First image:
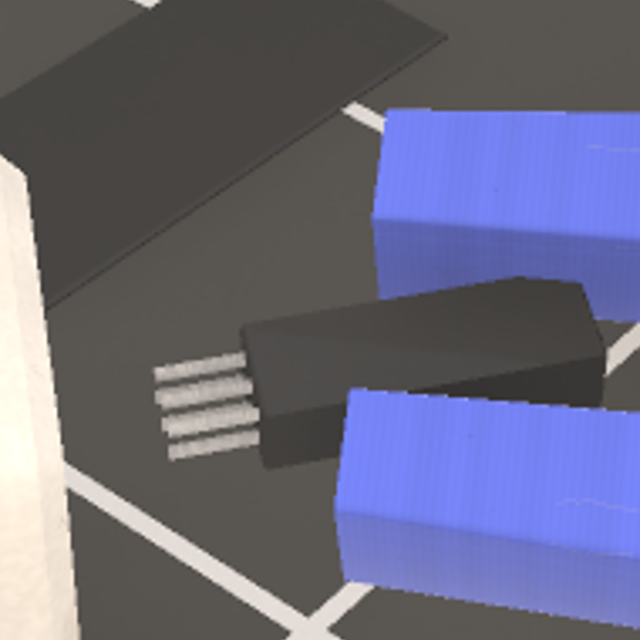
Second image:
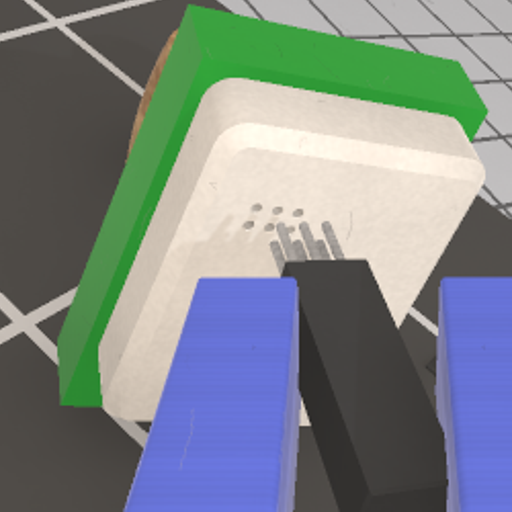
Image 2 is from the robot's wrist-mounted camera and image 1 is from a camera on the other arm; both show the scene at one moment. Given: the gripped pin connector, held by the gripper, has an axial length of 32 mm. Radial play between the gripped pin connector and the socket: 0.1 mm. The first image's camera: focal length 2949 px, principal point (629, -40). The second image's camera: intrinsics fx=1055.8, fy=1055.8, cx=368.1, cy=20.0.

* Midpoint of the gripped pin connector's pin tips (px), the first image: (161, 413)
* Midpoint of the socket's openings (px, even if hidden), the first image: (60, 471)
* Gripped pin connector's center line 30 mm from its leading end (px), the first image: (567, 340)
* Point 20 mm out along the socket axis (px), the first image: (337, 432)
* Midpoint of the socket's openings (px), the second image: (273, 220)
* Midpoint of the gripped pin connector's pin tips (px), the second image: (300, 234)
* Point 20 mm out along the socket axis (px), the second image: (316, 363)
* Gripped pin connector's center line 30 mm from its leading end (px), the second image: (400, 491)
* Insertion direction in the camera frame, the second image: [-0.28, -0.54, 0.79]
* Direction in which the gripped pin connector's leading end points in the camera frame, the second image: [-0.33, -0.55, 0.77]
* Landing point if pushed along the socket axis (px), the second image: (284, 187)
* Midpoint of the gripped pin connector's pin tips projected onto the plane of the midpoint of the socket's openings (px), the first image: (57, 428)
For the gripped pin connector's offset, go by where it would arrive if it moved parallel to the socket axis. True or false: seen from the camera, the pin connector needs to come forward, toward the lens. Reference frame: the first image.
False
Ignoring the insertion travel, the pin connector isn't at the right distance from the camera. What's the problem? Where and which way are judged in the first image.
It's too close to the camera.
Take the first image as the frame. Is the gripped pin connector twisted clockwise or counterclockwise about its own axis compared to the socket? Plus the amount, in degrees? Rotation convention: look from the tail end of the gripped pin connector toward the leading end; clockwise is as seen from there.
Counterclockwise, 6.8 degrees
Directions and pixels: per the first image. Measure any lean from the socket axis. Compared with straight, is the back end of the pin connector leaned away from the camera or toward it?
Away from the camera
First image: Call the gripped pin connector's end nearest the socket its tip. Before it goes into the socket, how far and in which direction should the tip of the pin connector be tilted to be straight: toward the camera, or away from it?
2.1° away from the camera
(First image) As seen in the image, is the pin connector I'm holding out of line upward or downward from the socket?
upward
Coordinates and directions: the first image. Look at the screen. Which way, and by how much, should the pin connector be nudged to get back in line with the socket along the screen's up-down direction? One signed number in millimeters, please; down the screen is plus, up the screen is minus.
+3.0 mm
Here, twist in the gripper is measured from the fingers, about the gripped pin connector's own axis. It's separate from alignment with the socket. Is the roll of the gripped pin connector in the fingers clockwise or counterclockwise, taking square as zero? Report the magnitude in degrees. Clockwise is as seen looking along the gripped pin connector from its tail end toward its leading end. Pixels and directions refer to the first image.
Clockwise, 17.7 degrees
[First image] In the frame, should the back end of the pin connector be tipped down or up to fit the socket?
down
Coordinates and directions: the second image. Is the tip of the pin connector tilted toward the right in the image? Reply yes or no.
no
